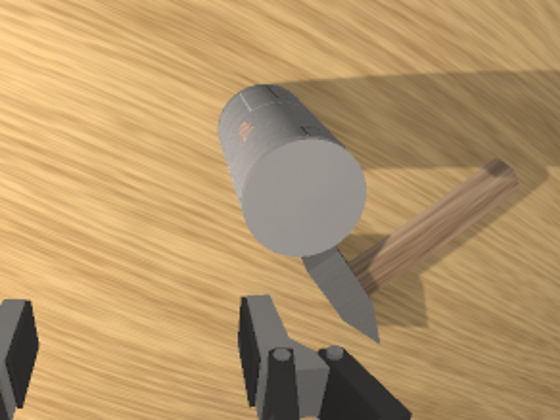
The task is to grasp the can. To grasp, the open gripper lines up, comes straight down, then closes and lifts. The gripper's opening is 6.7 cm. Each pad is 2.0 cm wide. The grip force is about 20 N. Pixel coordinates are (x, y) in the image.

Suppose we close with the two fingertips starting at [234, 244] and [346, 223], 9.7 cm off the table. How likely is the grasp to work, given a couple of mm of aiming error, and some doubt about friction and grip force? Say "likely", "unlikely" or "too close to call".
unlikely
